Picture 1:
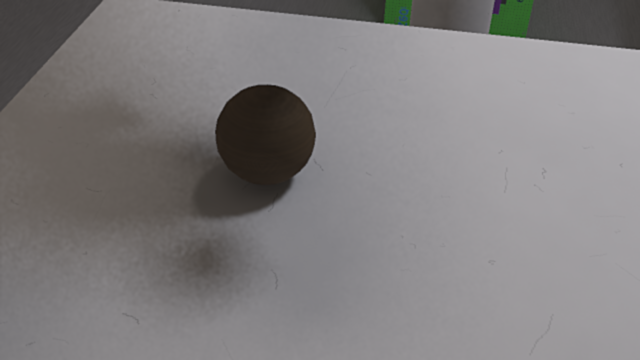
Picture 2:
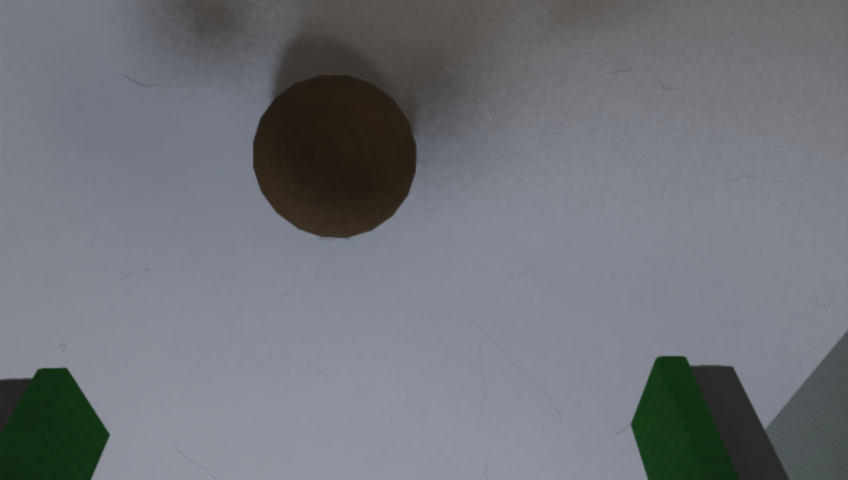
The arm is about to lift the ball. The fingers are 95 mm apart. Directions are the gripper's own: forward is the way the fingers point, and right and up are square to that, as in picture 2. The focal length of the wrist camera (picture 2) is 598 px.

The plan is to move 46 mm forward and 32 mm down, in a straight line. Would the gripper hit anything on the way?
No

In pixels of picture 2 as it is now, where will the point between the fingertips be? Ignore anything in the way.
[386, 321]

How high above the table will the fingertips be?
63 mm
